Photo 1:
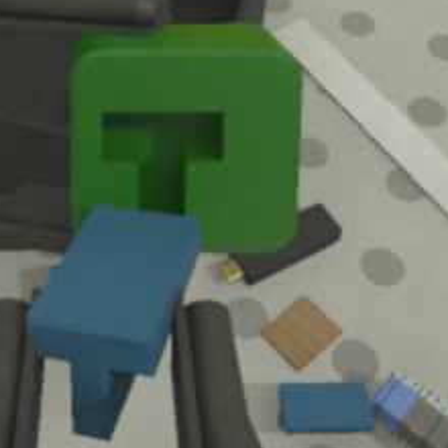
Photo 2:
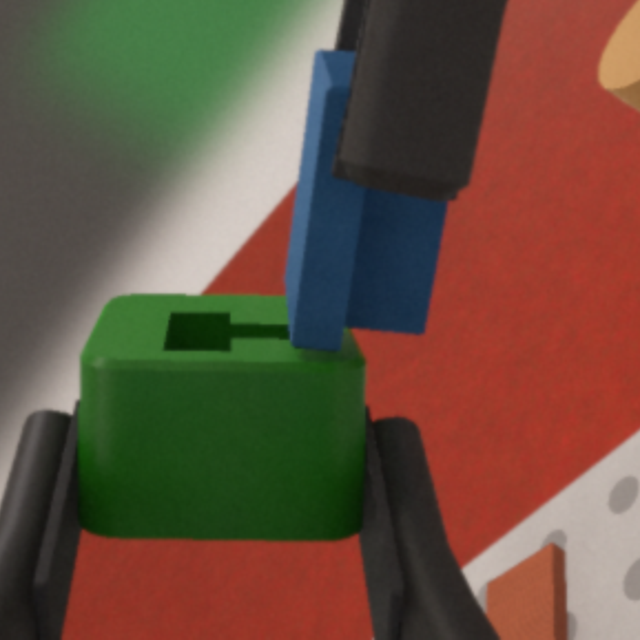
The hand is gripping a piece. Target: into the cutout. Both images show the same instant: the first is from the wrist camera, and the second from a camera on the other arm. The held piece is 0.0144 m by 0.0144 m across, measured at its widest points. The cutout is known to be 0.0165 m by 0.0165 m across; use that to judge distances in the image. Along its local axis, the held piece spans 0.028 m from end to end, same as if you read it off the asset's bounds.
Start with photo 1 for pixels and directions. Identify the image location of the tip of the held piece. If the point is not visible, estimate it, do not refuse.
(148, 257)
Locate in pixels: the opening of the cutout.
(162, 170)
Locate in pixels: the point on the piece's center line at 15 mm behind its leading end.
(119, 319)
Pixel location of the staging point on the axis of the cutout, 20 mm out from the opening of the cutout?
(172, 231)
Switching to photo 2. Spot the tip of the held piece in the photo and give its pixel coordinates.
(353, 320)
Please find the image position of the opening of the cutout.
(242, 330)
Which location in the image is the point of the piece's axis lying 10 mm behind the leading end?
(366, 236)
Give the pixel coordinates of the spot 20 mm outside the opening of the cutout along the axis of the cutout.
(244, 149)
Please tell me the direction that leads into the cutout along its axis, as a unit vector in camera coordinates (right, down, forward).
[-0.01, 1.00, 0.02]
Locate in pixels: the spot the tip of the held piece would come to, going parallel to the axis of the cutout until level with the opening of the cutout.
(353, 337)
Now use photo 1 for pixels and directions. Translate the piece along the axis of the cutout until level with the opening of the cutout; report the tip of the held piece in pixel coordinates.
(147, 251)
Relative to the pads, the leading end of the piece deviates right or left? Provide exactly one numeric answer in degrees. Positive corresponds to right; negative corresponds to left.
16.0
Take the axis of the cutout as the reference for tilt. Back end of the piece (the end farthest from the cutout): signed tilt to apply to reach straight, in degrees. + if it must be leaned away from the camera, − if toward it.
-2.9°
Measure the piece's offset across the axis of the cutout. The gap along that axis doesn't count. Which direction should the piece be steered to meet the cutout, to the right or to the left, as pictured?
It should be steered to the right.
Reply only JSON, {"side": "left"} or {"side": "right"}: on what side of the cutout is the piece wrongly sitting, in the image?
{"side": "left"}
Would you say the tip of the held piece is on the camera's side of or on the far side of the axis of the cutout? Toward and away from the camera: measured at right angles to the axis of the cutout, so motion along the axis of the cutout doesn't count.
Far side
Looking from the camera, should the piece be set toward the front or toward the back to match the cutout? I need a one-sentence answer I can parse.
It should be set toward the front.
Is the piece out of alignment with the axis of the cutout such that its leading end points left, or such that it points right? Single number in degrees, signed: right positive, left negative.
16.5
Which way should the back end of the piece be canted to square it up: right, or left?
It should be canted right.
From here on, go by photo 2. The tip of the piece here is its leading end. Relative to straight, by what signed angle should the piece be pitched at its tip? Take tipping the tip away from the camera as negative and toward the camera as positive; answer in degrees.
+15.6°
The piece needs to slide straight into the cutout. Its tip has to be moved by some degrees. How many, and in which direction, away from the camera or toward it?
15.6 degrees, toward the camera.
